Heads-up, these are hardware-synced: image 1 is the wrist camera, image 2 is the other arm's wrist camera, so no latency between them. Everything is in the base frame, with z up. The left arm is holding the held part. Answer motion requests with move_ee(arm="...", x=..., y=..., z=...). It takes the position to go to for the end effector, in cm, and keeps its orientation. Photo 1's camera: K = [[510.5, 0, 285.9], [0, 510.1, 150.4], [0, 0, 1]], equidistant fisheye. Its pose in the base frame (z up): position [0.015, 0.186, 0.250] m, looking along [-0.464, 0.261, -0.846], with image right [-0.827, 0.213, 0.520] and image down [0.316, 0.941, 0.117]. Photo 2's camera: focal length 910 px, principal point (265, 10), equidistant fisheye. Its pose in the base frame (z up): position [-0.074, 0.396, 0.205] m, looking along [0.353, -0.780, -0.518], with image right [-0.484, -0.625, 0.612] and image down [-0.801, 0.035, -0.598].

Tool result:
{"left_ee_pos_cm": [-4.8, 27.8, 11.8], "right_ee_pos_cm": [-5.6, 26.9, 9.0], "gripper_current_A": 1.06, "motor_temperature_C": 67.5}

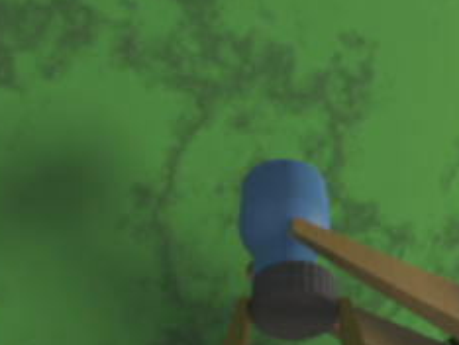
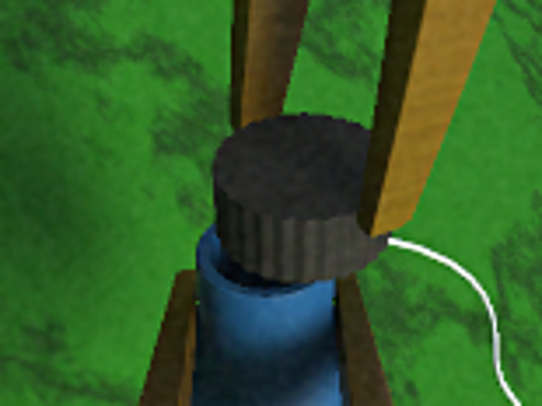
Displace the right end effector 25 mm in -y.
move_ee(arm="right", x=-5.6, y=24.4, z=9.0)

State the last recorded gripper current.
1.06 A

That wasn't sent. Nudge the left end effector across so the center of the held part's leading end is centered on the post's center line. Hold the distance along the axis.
move_ee(arm="left", x=-4.5, y=28.2, z=11.4)
